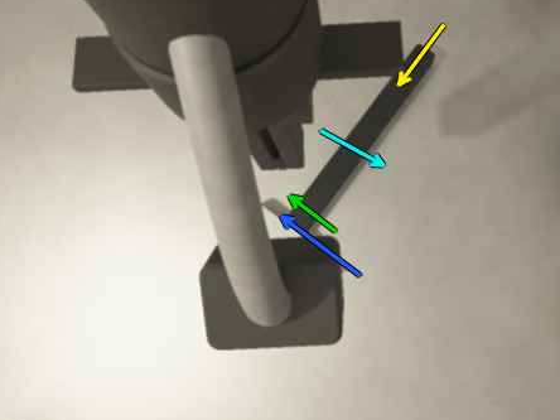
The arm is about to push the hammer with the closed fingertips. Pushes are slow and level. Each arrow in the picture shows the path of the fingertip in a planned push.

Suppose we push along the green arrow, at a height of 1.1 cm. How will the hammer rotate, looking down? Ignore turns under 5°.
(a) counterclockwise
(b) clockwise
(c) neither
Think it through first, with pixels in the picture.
The push goes from [334, 230] to [290, 196].
In the picture, it goes mostly left.
The center of mass is at [292, 224].
The push's line passes above the center of mass.
Pushing left, above the center of mass, turns it counterclockwise.
Answer: a
